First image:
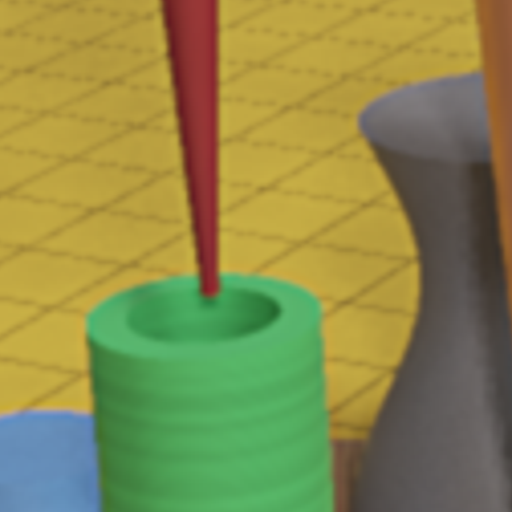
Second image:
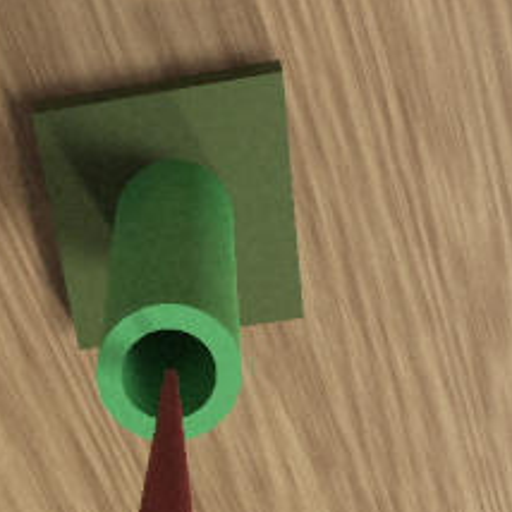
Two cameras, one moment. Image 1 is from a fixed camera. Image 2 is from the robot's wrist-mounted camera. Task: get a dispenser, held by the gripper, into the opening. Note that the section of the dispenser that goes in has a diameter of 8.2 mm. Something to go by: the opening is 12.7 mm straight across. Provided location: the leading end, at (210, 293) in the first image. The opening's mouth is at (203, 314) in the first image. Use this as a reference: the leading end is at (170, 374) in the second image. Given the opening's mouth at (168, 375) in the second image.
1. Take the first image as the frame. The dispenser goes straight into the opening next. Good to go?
Yes. It's lined up and straight, so push it straight in.
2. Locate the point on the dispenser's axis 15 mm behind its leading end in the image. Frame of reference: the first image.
(197, 116)
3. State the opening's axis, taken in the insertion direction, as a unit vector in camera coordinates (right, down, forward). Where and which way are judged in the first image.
[0.06, 0.93, 0.36]
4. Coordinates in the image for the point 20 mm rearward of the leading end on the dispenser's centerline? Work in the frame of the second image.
(168, 446)
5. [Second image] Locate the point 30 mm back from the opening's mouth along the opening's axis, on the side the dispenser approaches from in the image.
(164, 487)
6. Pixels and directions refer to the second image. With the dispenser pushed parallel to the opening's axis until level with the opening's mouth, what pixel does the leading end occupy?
(171, 369)
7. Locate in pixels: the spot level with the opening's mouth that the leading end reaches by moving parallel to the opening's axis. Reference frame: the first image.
(211, 311)
